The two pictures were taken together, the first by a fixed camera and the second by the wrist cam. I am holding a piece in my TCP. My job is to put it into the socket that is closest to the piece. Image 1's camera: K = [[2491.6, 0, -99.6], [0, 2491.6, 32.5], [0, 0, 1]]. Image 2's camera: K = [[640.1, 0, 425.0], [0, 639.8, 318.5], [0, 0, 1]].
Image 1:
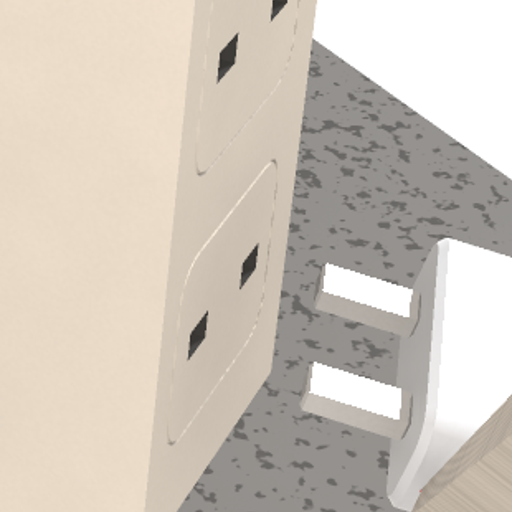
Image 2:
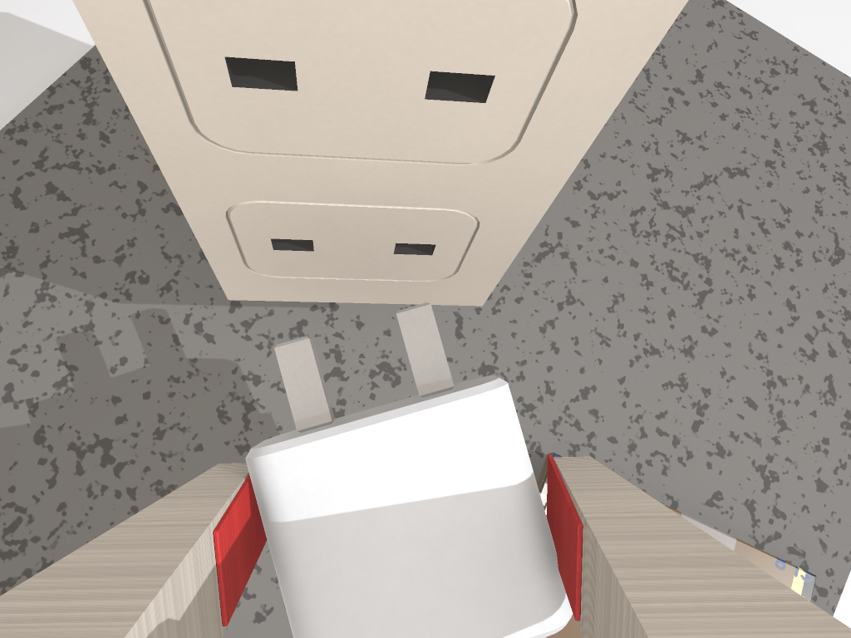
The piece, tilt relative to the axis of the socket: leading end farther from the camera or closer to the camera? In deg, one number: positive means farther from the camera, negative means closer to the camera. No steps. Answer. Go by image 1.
-21
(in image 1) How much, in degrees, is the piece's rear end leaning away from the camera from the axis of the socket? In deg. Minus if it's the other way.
21
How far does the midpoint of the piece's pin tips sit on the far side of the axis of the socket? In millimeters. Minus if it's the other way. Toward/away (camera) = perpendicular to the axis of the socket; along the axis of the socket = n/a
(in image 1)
0.8
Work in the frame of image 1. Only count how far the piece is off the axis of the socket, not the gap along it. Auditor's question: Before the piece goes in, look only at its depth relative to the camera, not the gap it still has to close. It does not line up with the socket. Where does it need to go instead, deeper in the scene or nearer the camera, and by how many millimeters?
Nearer the camera, 0.8 mm
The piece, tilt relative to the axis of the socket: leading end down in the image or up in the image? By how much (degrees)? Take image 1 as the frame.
up, 1°
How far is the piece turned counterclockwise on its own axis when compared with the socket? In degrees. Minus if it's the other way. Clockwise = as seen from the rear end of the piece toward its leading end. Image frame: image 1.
8
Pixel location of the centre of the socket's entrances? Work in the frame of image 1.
[224, 300]
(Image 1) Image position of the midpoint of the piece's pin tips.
[311, 333]
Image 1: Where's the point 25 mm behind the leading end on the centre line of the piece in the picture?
[471, 384]
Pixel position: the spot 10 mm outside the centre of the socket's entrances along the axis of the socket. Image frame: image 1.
[286, 318]
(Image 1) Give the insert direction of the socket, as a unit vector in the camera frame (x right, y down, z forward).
[-0.89, -0.24, 0.39]
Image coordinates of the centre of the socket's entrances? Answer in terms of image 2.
[354, 247]
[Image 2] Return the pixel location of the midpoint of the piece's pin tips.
[353, 323]
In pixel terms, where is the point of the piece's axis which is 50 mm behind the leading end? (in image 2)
[429, 599]
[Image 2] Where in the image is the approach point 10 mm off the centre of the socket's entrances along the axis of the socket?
[353, 299]
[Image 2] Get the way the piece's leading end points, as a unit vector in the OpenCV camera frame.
[-0.27, -0.96, 0.04]
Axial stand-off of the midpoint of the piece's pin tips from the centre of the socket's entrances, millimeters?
14.1 mm
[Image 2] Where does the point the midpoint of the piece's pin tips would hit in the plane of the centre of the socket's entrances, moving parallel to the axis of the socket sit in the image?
[354, 250]
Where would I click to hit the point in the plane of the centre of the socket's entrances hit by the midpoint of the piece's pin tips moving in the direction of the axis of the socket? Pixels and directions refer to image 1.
[223, 307]
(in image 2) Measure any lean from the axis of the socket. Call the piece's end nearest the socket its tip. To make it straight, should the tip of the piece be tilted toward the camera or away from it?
The tip should be tilted 13° away from the camera.
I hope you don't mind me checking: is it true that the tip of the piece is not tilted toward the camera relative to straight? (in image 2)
No
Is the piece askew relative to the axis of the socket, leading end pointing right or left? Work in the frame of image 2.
left
